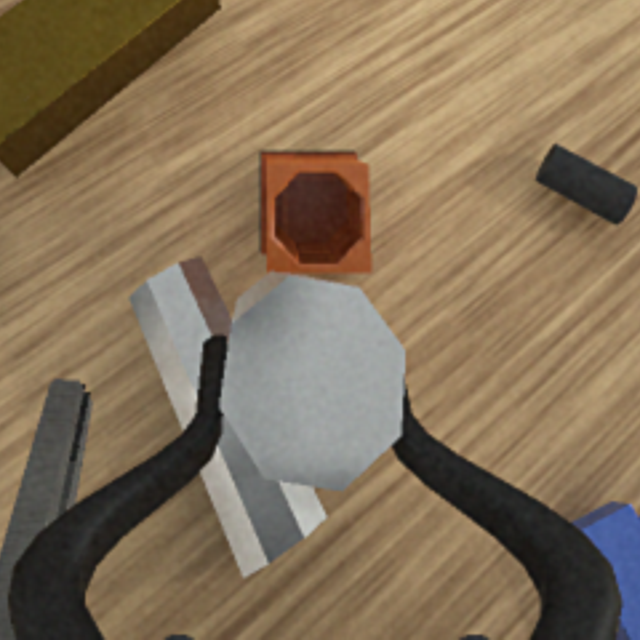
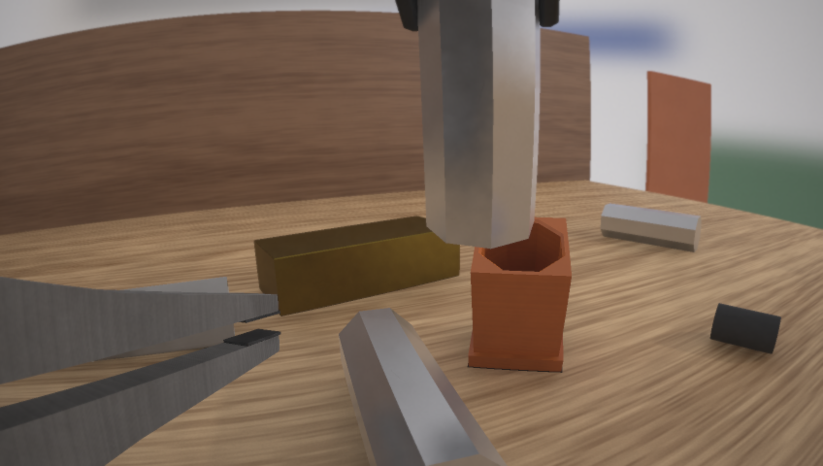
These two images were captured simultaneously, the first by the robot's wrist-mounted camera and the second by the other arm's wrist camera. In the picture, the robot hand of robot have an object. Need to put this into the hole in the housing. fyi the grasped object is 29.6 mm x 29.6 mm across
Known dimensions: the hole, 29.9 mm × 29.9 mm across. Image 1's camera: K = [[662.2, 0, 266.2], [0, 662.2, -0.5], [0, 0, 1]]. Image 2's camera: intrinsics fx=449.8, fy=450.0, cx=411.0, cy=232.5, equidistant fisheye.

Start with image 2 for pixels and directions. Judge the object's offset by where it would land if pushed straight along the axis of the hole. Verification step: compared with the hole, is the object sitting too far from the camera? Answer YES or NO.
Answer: NO

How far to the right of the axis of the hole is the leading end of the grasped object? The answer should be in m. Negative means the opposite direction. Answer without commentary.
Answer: -0.0135

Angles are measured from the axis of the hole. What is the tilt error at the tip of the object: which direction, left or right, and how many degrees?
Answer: Left, 2°

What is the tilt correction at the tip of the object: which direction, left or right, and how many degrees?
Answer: Right, 2°

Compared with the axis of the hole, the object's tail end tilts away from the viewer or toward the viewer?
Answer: away

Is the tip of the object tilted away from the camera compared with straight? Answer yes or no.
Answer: no
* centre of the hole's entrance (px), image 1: (318, 217)
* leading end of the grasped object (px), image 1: (284, 328)
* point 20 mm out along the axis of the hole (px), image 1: (323, 226)
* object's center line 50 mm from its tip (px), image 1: (297, 349)
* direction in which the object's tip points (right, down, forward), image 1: [-0.03, 0.37, 0.93]
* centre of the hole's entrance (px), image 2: (522, 243)
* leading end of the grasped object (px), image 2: (481, 223)
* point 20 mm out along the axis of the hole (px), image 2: (523, 197)
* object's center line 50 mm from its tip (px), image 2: (480, 47)
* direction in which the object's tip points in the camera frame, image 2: [0.05, 0.90, 0.43]
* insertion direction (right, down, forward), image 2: [0.12, 0.81, 0.58]
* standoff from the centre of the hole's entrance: 0.0275 m
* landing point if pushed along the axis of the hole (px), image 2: (483, 292)
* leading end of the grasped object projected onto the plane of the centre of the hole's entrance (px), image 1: (282, 304)

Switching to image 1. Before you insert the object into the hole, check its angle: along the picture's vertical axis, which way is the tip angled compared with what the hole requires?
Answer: Down

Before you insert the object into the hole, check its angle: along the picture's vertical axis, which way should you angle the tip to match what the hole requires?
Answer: Up

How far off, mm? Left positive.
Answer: 12.3 mm
